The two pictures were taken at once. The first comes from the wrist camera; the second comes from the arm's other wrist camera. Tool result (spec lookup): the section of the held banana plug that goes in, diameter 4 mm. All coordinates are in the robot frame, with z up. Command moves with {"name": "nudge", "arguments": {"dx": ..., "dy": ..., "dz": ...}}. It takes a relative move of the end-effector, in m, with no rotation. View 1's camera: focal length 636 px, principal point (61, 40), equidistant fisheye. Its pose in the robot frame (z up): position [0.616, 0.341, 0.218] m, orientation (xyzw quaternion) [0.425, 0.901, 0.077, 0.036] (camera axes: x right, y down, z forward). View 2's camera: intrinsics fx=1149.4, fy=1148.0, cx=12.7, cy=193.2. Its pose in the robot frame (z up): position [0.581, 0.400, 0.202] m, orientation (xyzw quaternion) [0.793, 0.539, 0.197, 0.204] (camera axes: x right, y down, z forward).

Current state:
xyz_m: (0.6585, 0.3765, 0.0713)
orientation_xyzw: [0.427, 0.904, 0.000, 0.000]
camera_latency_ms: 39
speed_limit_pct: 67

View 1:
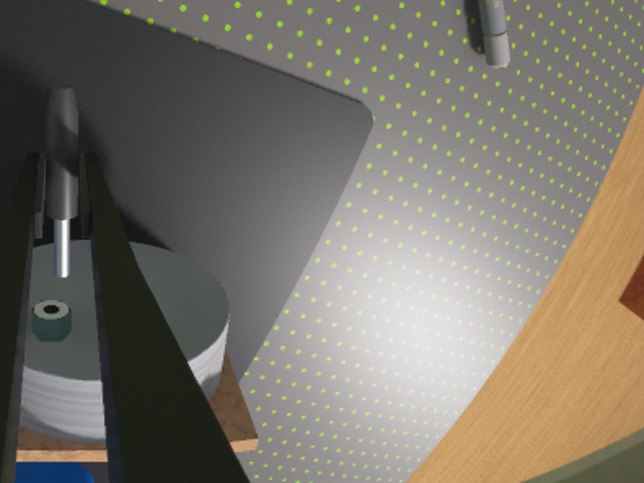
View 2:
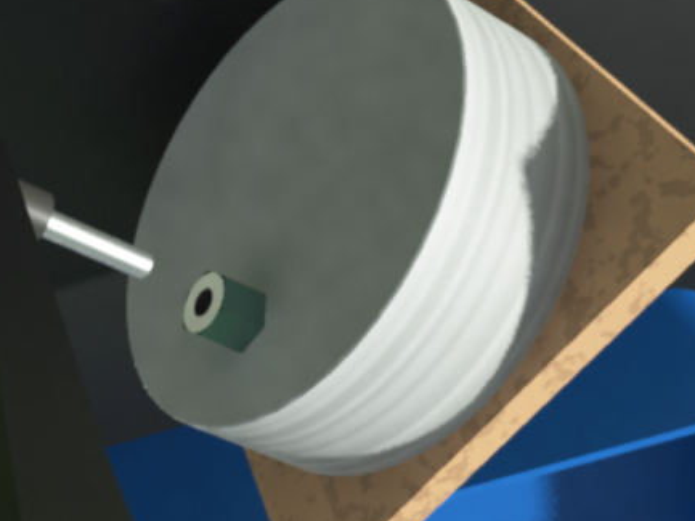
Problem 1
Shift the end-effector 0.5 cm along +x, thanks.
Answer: {"name": "nudge", "arguments": {"dx": 0.0050, "dy": 0.0000, "dz": 0.0000}}
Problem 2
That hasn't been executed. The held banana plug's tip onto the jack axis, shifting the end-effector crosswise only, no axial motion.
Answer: {"name": "nudge", "arguments": {"dx": 0.0018, "dy": -0.0022, "dz": -0.0025}}
